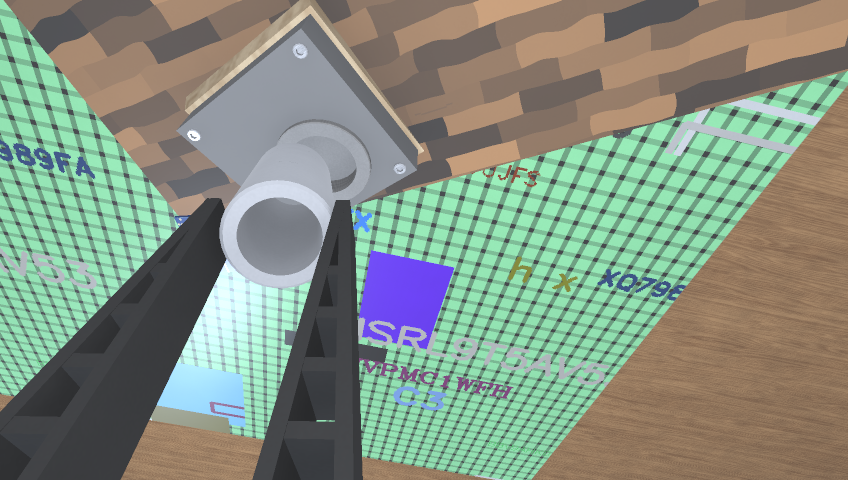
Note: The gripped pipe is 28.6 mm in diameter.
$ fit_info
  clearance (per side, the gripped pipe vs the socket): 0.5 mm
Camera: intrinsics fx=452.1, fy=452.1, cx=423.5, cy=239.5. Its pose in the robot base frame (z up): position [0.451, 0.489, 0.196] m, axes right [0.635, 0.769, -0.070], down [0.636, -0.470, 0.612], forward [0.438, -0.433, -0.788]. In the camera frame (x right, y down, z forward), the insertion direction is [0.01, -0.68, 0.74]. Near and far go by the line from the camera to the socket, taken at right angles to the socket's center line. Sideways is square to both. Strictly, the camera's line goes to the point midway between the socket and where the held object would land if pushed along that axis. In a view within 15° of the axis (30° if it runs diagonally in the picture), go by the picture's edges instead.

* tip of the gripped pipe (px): (293, 179)
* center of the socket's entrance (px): (322, 166)
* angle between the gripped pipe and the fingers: 25 degrees
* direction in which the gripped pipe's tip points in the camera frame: [-0.22, -0.33, 0.92]
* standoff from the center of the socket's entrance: 21.2 mm
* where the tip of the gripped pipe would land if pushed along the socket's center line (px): (304, 151)
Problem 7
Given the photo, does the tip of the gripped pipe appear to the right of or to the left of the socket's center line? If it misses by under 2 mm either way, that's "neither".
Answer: left
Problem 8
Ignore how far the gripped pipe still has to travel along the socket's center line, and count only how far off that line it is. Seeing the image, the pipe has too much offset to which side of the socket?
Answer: The left
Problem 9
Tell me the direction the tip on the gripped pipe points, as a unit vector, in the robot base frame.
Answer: [0.06, -0.41, -0.91]
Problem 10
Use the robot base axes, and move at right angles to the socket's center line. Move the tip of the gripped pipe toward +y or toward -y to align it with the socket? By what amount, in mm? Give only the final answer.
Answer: +y, 0.3 mm
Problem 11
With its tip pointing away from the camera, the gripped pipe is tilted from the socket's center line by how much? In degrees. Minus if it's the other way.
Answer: 26
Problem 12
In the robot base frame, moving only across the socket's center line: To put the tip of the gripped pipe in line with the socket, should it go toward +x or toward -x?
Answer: +x
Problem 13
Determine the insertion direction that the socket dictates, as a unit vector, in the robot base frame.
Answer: [-0.10, 0.01, -0.99]
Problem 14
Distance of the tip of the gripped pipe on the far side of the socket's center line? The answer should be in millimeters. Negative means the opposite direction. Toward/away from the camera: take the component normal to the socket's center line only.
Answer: -4.0
